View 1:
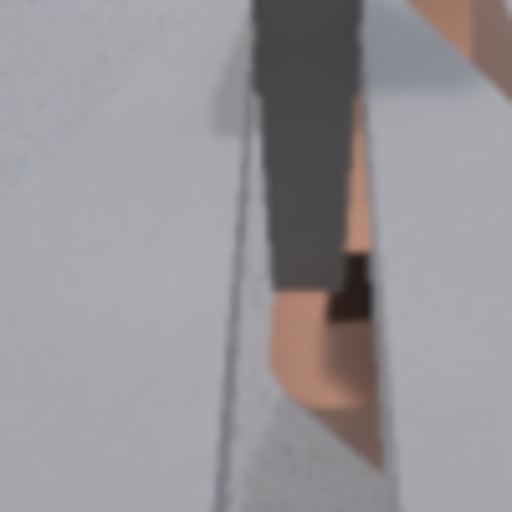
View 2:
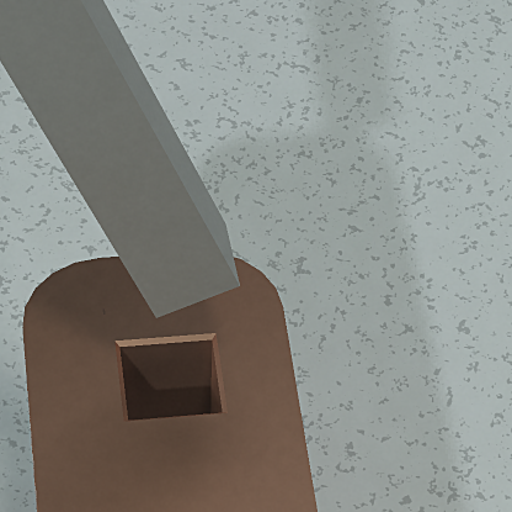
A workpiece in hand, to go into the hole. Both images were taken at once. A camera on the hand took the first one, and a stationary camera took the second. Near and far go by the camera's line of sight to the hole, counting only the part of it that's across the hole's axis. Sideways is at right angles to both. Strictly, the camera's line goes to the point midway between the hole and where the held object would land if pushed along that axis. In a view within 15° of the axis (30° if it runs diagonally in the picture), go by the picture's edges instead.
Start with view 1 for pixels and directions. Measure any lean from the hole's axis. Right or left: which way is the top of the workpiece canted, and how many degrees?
Right, 14 degrees

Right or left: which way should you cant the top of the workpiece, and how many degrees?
Left, 14 degrees

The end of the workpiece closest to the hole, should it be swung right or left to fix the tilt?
It should be swung right.

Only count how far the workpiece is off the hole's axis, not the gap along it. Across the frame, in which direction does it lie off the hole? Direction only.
left

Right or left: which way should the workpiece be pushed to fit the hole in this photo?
It should be pushed to the right.

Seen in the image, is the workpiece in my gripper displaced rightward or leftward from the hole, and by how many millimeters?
Leftward, 2.7 mm

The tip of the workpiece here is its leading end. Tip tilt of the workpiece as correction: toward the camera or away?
As correction, the tip should be tilted 17° toward the camera.

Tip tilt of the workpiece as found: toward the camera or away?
As found, the tip is tilted 17° away from the camera.

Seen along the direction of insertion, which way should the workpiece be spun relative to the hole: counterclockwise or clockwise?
It should be spun clockwise.

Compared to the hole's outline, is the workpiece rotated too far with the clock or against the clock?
against
